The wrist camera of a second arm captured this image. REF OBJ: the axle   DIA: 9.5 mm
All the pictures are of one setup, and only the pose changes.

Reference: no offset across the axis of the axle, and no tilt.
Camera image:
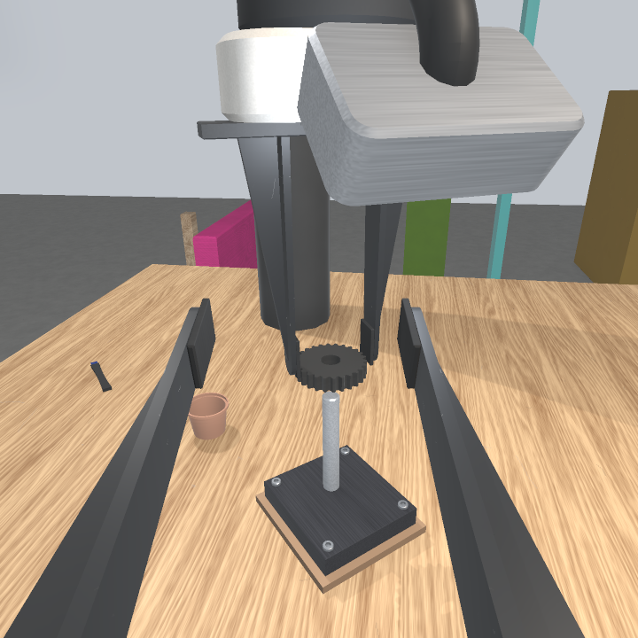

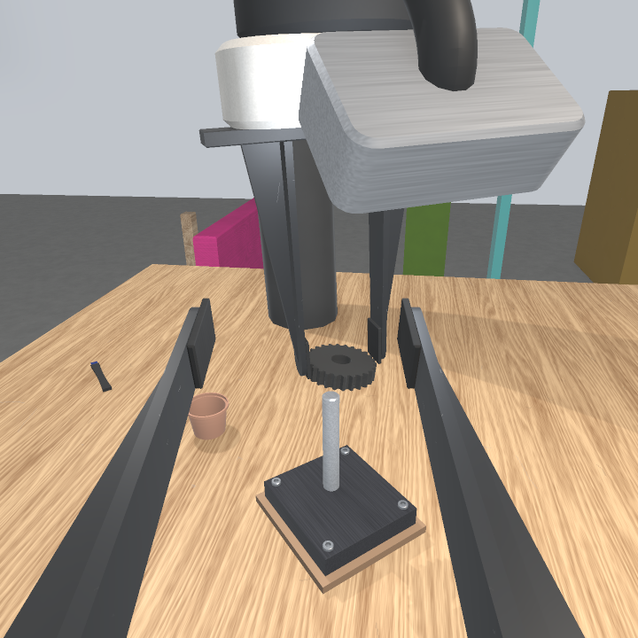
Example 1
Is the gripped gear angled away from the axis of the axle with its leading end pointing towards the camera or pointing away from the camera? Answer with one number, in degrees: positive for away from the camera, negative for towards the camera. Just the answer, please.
-2

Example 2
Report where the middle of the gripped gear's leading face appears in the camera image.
[339, 372]

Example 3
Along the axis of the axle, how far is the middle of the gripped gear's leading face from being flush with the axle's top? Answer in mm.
13 mm

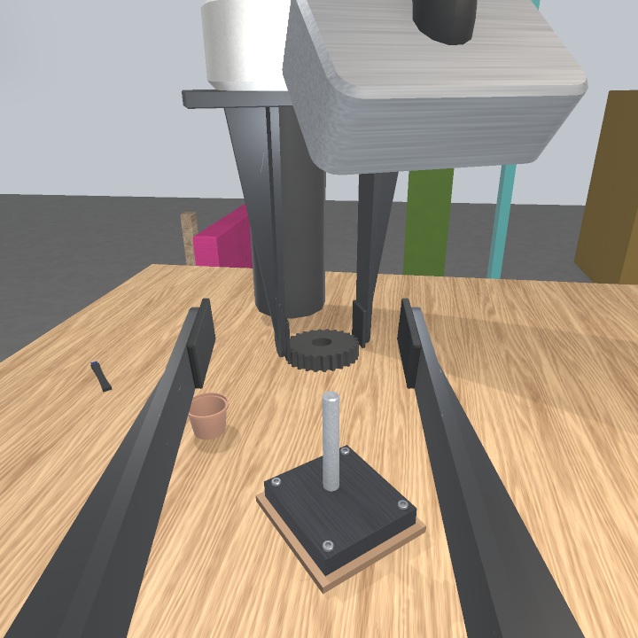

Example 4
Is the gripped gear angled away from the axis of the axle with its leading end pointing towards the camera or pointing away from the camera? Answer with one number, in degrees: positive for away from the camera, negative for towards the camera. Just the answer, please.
-5

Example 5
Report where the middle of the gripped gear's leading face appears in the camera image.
[322, 356]

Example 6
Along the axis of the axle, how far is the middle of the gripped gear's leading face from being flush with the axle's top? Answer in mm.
25 mm

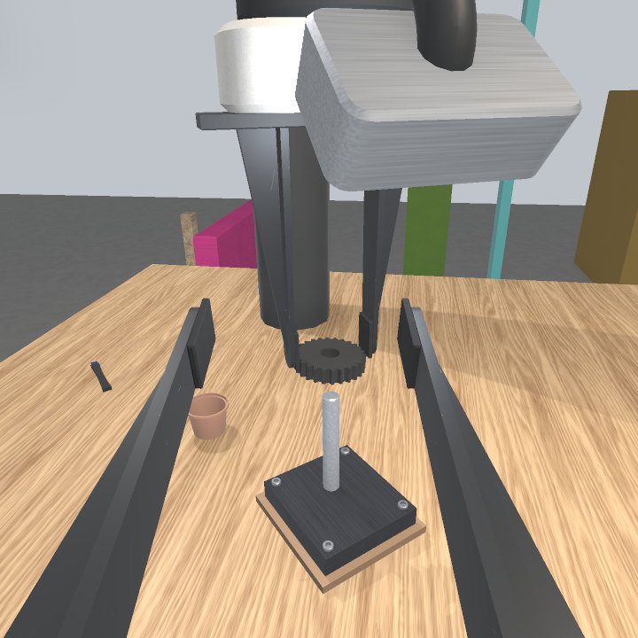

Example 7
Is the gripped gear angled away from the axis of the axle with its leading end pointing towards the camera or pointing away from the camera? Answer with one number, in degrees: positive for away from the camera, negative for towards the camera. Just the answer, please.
-1

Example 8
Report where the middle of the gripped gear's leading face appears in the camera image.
[329, 366]

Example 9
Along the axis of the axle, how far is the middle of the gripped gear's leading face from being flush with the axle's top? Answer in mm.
17 mm

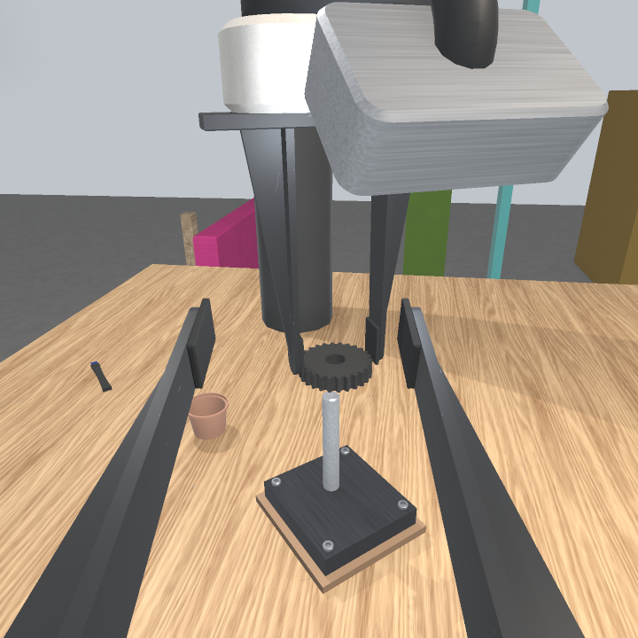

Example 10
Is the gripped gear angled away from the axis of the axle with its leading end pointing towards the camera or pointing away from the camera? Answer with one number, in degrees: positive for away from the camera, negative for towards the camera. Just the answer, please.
0

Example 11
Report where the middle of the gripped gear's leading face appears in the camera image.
[335, 372]

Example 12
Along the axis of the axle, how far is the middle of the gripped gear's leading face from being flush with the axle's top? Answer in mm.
17 mm

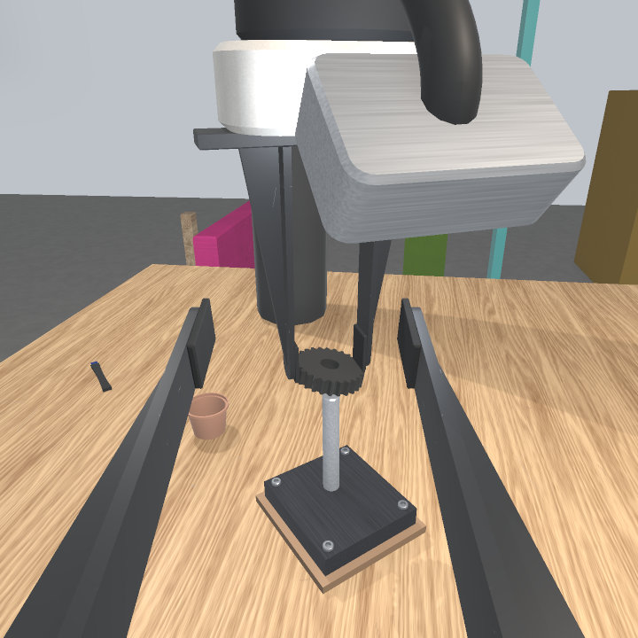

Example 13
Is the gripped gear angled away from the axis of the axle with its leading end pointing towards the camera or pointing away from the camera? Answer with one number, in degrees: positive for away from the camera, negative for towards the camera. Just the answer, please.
-1

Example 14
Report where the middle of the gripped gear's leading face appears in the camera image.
[327, 376]

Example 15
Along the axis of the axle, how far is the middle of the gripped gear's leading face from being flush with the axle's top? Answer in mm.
11 mm

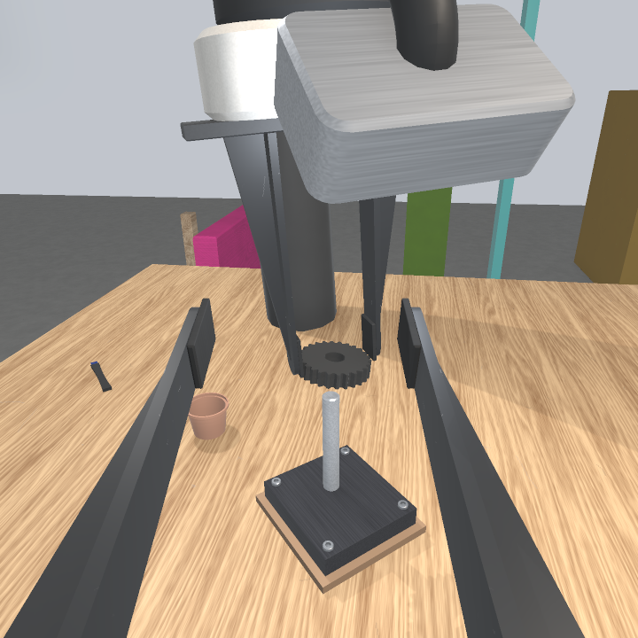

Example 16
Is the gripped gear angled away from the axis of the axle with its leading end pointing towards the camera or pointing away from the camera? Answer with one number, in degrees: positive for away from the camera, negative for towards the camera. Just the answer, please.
-1

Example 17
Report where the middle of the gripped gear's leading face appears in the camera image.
[333, 370]

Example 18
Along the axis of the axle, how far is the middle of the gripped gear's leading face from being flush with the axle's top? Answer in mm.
17 mm
